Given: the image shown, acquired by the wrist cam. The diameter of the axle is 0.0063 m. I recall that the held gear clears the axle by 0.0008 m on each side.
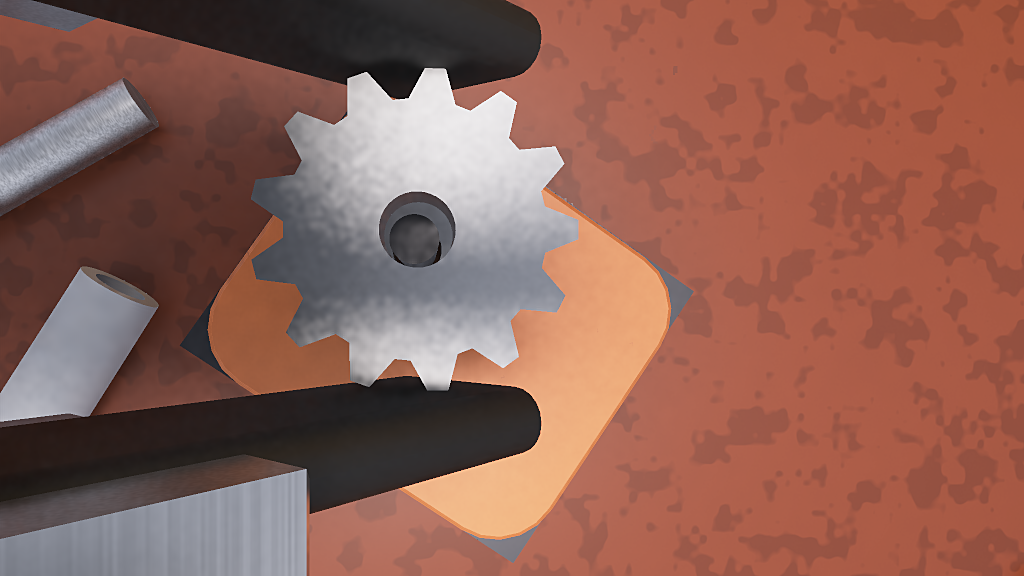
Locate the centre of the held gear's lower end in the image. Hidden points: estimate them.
[418, 236]
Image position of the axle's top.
[414, 239]
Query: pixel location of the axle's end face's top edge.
[414, 214]
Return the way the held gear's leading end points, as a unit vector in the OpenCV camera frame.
[-0.11, 0.00, 0.99]
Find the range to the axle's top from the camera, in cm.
9.7 cm
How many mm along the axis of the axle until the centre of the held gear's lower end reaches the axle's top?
Unclear when looking along the axis: probably 0 to 10 mm. A look from the side would settle it.
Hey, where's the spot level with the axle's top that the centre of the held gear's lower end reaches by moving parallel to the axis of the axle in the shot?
[419, 240]
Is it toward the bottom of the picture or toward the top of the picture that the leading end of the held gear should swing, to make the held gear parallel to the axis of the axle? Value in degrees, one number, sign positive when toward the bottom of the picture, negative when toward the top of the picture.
0
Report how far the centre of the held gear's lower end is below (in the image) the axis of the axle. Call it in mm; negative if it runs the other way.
0
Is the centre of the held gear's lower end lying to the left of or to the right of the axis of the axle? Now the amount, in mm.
1 mm right
